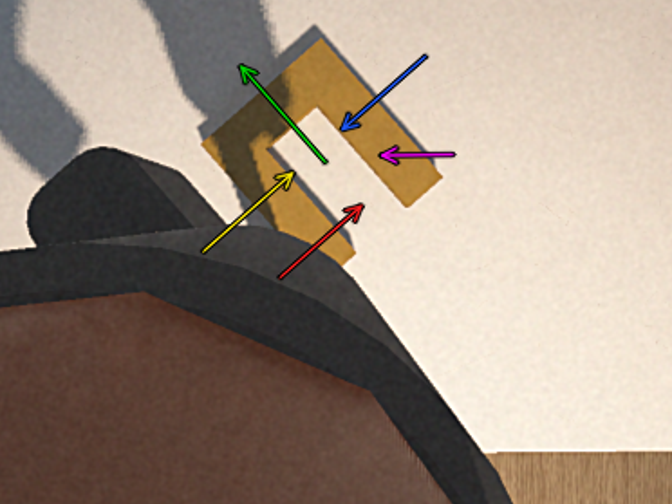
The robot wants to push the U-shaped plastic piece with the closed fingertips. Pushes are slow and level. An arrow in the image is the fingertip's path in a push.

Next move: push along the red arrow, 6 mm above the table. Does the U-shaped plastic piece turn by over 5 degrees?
Yes.
